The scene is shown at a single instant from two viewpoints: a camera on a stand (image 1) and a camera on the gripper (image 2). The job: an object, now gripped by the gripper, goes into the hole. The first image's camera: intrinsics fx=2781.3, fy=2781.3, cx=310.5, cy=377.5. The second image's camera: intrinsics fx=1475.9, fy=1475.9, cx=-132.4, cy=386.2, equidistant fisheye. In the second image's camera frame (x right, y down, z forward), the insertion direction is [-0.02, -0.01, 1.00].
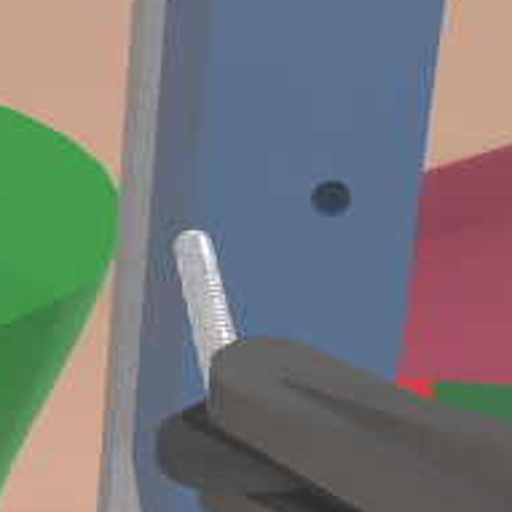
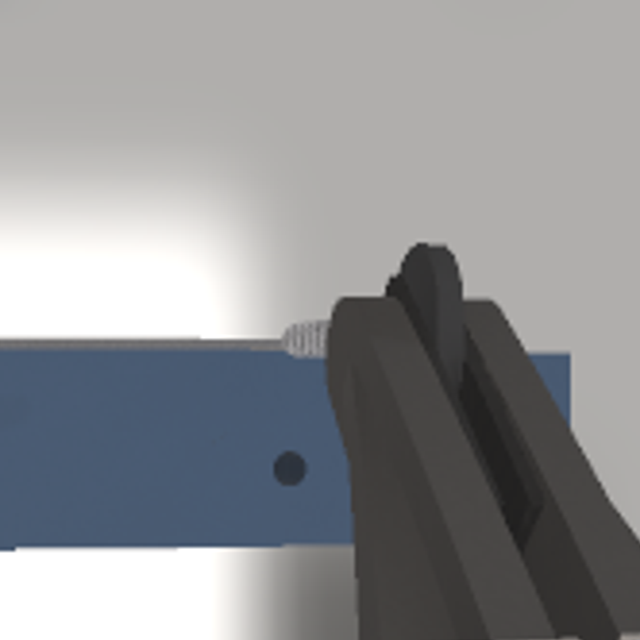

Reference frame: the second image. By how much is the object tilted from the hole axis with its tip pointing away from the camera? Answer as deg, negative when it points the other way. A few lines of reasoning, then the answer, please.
Tip at (297, 340)
30 mm back along its center line: (389, 333)
If it were straight, that would be at (389, 333)
The difference has a component of 0.0 px away from the camera
At about 9.43 px/mm, that's 0.0 / 9.43 = 0.0 mm
Its back end leans asin(0.0 / 30) = 0° that way
Final answer: 0

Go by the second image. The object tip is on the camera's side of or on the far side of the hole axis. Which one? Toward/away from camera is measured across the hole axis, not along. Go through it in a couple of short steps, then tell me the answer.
The second image: tip at (297, 340), hole at (289, 468)
The first image: tip at (192, 245), hole at (331, 198)
Let g be the gap along the axis, d the offset away from the second image's camera, and s the offset downward in the second image
s ≈ -15.4 mm
In the second image it looks -2.2 mm out along the axis: 0.31 g + 0.94 d + 0.13 s = -2.2
In the first image it looks 0.0 mm out along the axis: 0.48 g - 0.79 d + 0.39 s = 0.0
Solving: g = 7.9 mm, d = -2.8 mm
Final answer: camera's side

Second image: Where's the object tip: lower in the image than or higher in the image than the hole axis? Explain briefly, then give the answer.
Tip at (297, 340), hole at (289, 468)
Gap along the axis ≈ 7.8 mm
Pushed straight in, it lands at (277, 341)
Its miss has a component of 126.2 px up in the image
Scale that way ≈ 8.22 px/mm
Offset = 126.2 / 8.22 = 15.4 mm
Final answer: higher

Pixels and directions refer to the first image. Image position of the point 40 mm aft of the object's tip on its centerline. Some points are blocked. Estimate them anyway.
(242, 452)

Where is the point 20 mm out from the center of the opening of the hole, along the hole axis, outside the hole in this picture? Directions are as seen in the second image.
(344, 480)

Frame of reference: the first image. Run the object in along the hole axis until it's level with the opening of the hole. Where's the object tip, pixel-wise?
(184, 210)
